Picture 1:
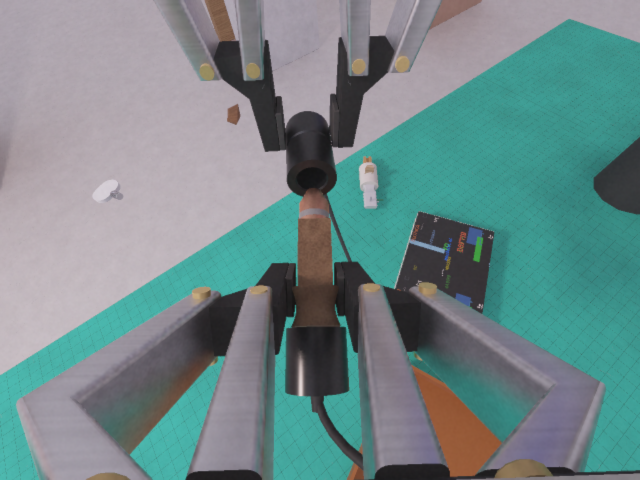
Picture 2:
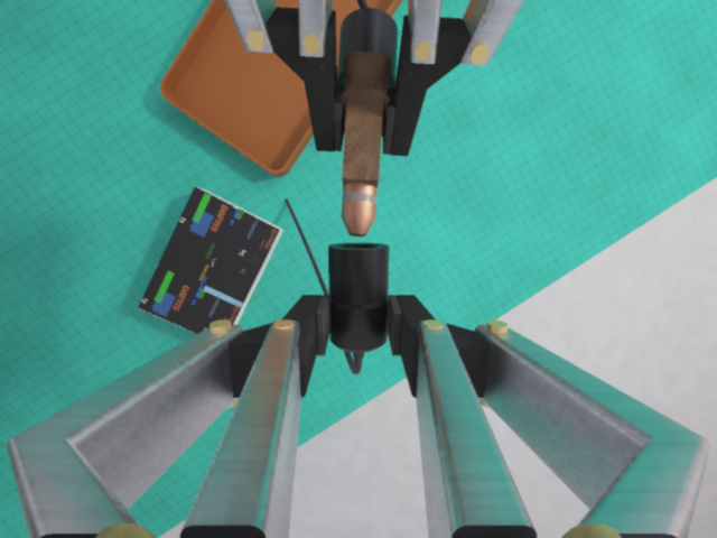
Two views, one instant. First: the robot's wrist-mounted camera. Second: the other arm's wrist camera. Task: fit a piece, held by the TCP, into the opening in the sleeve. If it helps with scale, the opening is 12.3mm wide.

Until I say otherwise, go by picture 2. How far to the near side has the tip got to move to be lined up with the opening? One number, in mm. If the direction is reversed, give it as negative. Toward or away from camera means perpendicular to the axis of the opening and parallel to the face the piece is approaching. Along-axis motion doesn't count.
3.3
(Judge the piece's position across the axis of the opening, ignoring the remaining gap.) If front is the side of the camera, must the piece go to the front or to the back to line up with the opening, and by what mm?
To the front, 3.3 mm.
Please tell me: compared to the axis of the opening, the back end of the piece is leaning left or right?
Right
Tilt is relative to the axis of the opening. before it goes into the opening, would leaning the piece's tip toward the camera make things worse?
yes
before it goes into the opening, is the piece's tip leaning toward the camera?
yes
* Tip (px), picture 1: (313, 191)
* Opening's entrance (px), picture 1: (311, 180)
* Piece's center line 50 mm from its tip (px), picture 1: (315, 315)
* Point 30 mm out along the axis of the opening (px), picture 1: (317, 239)
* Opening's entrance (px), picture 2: (358, 245)
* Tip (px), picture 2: (357, 235)
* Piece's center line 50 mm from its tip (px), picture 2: (365, 96)
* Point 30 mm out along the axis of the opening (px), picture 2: (358, 152)
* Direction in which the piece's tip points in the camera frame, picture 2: [-0.06, 1.00, -0.06]
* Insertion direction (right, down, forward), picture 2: [0.00, 0.98, 0.20]
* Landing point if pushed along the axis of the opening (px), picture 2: (357, 244)
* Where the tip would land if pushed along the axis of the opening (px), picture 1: (313, 185)
